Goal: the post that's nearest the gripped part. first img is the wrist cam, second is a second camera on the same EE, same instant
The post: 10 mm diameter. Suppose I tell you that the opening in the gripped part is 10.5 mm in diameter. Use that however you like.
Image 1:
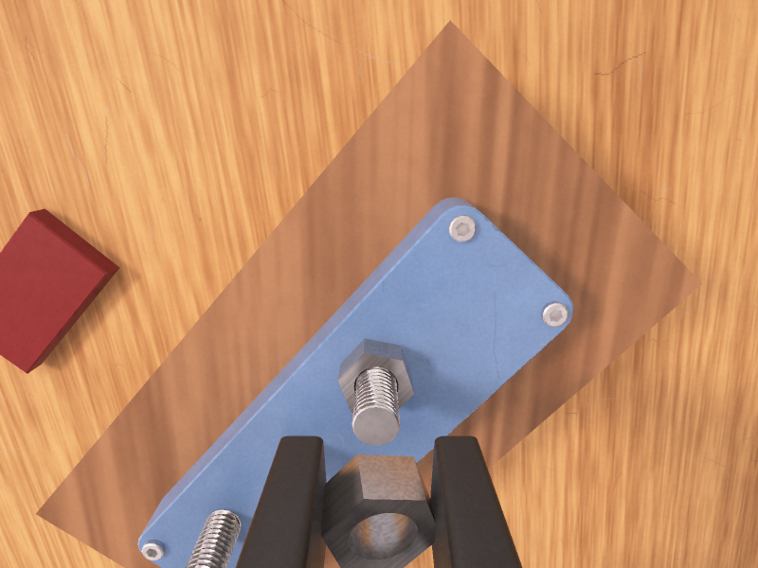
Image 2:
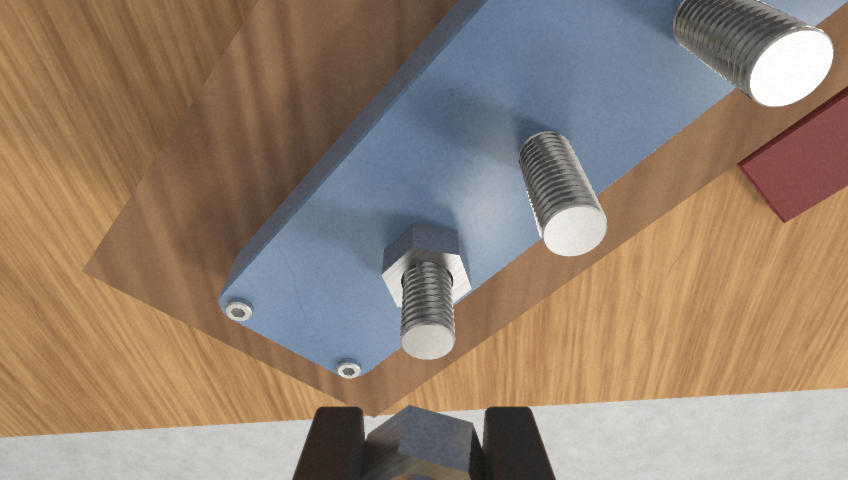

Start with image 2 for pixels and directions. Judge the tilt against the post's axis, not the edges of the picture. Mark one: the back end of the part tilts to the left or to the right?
left

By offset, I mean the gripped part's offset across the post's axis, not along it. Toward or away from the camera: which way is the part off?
Away from the camera

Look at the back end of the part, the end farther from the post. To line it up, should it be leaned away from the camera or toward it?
Away

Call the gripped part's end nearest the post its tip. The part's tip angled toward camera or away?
away

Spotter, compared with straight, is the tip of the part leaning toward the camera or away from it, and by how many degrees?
Away from the camera, 10°
